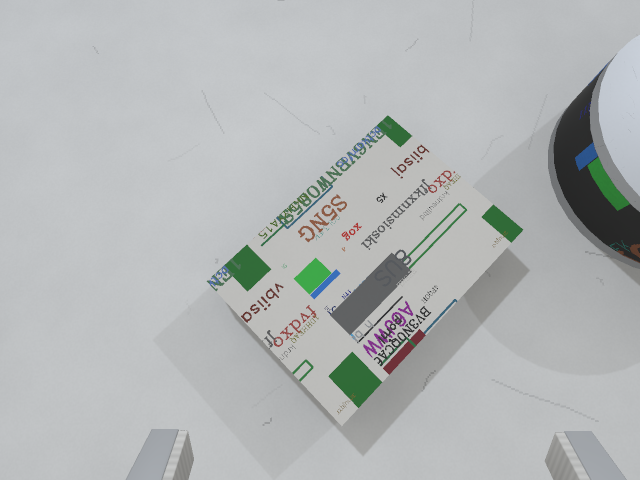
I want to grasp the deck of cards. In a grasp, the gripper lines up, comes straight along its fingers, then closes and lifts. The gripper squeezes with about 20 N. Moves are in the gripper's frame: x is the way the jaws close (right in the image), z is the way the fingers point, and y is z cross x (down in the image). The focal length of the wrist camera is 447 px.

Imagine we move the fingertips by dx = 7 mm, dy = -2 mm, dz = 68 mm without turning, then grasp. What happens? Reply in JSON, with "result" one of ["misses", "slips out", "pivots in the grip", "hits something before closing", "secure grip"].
{"result": "hits something before closing"}

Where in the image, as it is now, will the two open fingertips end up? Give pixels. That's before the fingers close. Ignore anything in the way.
(260, 273) and (485, 274)

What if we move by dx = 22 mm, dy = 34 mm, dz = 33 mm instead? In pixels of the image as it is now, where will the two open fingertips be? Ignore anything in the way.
(300, 422) and (546, 423)

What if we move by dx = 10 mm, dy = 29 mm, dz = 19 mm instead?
(255, 451) and (529, 452)

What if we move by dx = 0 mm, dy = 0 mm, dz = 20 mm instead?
(211, 377) and (515, 378)

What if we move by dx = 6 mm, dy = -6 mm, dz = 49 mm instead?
(248, 294) and (502, 294)

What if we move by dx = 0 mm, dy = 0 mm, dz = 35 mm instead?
(222, 339) and (496, 339)
